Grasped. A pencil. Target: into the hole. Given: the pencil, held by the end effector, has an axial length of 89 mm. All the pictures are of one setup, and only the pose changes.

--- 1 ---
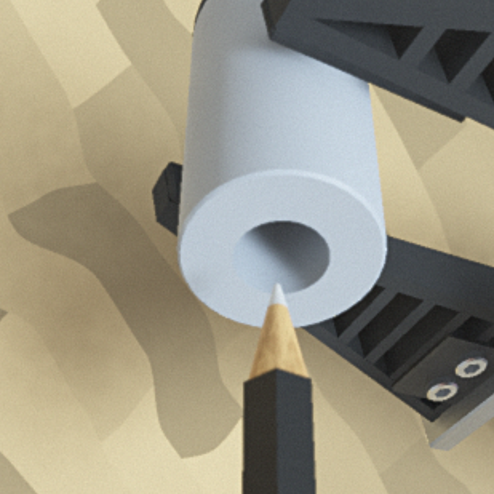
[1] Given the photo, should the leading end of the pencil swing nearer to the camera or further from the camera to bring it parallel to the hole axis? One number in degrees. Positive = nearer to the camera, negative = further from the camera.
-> 1

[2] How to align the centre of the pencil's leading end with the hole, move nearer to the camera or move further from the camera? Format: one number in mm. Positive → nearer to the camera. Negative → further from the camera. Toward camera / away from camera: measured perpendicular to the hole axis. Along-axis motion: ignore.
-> -4

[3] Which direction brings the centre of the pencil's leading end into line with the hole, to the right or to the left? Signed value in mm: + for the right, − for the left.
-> 1

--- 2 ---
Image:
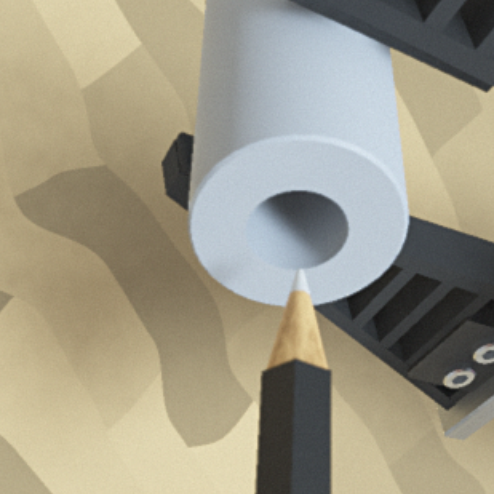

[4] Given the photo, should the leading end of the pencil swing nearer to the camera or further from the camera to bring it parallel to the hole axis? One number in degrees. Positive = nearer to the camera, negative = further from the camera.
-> -1

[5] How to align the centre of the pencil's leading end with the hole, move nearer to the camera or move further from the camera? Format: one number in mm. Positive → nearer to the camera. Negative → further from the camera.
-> -1

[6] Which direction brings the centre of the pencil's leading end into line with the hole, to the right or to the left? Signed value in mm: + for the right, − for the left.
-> 0

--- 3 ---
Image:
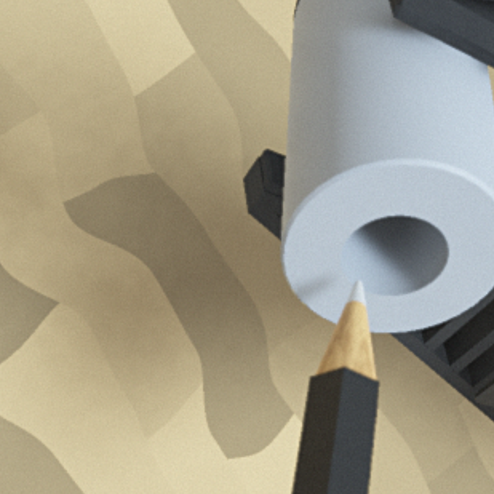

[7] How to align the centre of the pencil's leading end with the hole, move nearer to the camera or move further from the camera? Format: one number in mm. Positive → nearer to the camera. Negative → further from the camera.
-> 1

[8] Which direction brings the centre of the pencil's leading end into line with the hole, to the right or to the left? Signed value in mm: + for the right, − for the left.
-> 4

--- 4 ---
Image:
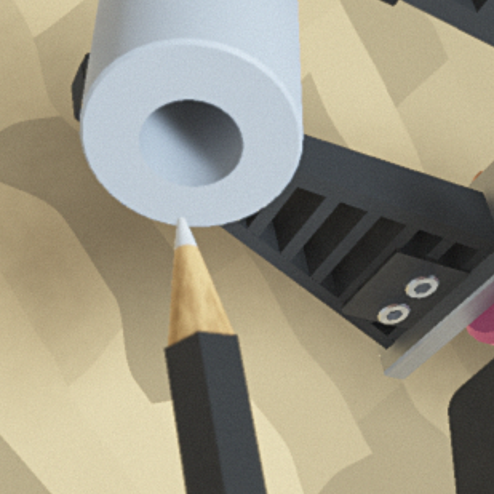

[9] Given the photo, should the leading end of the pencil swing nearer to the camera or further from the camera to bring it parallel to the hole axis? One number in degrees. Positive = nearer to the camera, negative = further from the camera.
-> -8

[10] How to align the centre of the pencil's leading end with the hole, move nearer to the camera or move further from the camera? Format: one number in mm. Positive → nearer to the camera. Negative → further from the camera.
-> -4

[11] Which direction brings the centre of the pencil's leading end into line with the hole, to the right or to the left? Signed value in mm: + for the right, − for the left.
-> 1

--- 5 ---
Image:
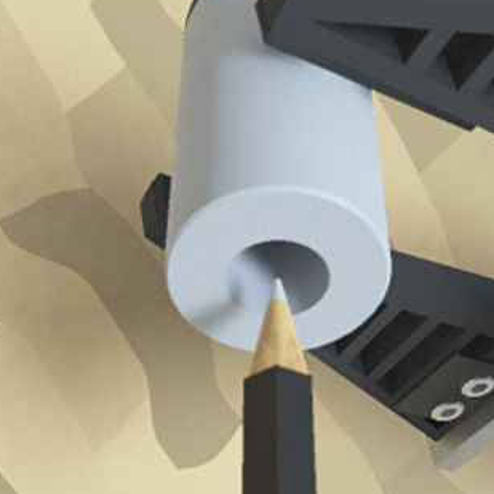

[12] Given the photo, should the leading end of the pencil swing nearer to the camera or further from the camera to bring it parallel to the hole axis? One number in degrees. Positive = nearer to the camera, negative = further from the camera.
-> 0

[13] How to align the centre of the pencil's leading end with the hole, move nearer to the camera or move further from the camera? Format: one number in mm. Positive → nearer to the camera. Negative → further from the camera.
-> 0

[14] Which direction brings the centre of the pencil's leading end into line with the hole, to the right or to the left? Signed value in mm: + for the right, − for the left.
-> 0

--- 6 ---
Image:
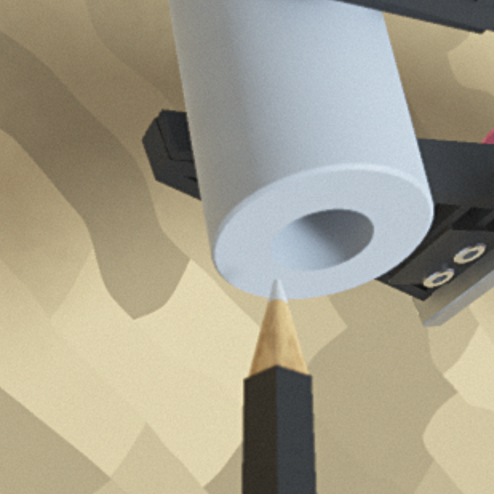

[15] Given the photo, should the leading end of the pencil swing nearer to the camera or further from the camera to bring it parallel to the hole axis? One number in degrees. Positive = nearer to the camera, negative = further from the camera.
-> 16

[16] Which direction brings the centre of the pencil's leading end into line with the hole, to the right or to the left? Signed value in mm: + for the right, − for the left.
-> 6
